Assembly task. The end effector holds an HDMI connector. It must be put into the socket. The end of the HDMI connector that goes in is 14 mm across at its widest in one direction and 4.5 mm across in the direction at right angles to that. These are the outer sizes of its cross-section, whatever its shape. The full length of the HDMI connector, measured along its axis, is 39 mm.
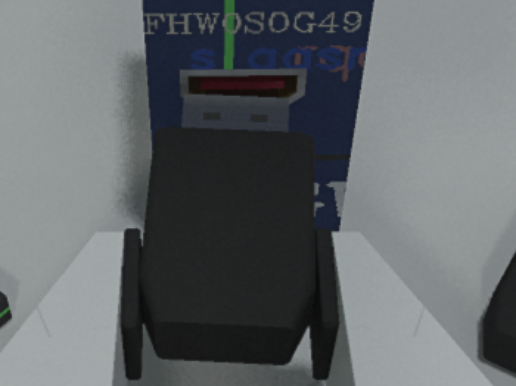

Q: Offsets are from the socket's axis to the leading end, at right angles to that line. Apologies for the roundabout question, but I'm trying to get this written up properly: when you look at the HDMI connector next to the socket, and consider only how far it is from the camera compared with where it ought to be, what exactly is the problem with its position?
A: It's too far from the camera

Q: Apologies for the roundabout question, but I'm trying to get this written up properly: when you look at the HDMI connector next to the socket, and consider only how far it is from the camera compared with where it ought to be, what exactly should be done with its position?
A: Move it closer to the camera

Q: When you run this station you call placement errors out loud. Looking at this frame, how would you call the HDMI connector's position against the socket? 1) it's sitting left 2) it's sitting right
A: 1

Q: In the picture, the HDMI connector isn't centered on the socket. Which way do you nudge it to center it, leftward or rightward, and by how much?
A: Rightward, 1.0 mm

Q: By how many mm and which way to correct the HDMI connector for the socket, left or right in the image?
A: 1.0 mm right

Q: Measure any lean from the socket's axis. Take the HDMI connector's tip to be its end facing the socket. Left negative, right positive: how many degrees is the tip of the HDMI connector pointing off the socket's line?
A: 3°

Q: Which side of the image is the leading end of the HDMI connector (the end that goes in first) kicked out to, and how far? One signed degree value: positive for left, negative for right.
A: -3°
